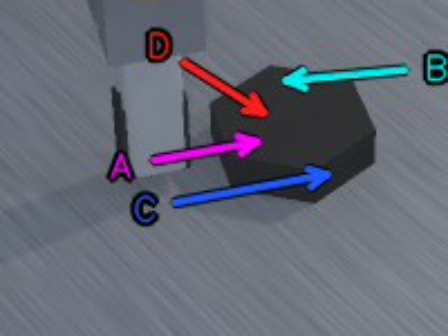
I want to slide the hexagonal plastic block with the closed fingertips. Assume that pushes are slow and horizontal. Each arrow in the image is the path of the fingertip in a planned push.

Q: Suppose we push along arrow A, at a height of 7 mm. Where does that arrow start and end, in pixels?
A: From (153, 160) to (256, 141)

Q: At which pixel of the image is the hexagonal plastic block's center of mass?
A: (292, 132)

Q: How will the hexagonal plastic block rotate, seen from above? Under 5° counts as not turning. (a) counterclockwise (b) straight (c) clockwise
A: b
